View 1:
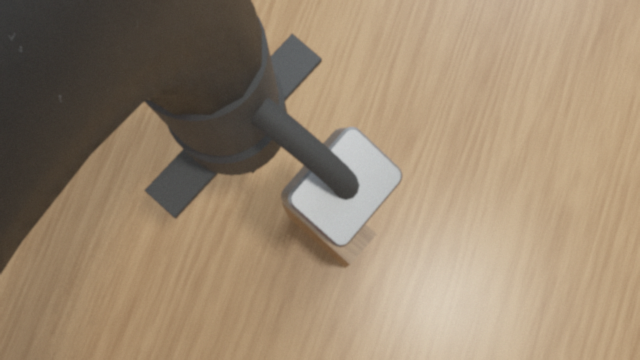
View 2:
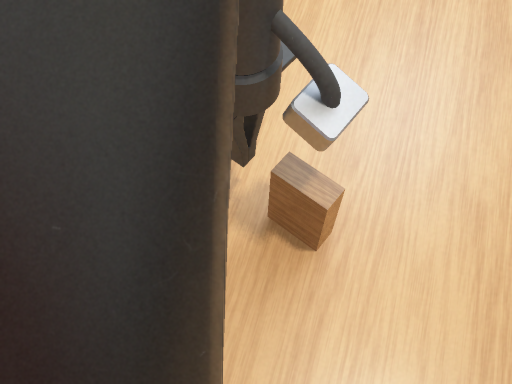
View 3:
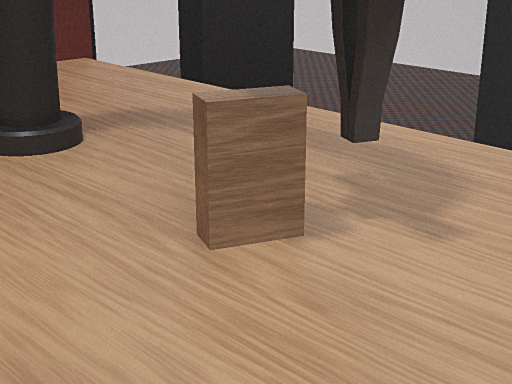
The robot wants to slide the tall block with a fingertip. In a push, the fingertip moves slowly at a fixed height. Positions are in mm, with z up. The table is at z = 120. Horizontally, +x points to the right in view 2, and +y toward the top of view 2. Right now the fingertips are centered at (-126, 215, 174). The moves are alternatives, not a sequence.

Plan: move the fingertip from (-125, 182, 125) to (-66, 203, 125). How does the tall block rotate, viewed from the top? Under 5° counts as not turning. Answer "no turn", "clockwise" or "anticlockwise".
clockwise

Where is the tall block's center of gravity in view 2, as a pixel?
(303, 203)

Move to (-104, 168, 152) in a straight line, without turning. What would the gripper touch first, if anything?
The tall block
